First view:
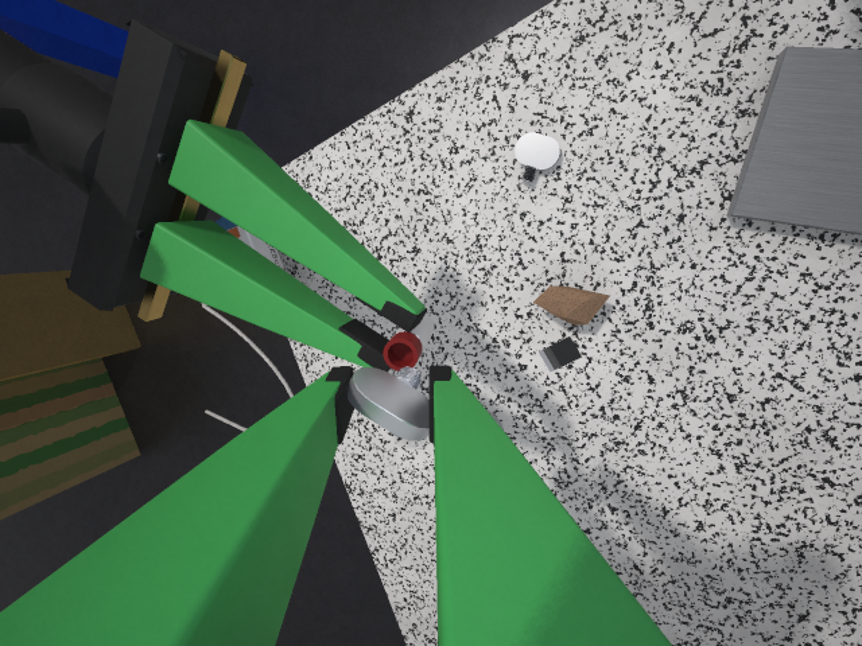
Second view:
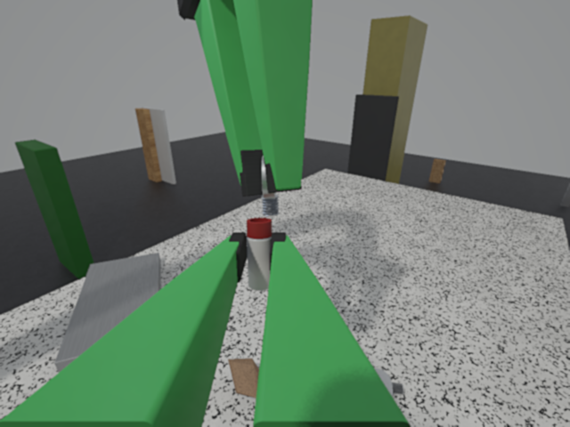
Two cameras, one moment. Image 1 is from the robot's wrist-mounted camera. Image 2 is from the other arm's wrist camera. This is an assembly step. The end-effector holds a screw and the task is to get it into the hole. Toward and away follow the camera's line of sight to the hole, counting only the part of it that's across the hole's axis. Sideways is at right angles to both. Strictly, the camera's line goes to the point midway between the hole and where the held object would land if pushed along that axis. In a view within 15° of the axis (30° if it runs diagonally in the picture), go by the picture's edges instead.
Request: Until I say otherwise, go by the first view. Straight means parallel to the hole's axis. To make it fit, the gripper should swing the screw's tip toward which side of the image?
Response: Left
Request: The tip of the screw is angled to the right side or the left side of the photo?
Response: It is angled to the right side.
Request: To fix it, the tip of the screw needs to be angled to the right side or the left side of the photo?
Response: It needs to be angled to the left side.
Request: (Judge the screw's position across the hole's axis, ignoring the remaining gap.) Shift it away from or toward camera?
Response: Toward
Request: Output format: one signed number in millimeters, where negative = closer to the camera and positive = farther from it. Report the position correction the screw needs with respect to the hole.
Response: -5.8
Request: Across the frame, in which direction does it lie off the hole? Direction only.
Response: right
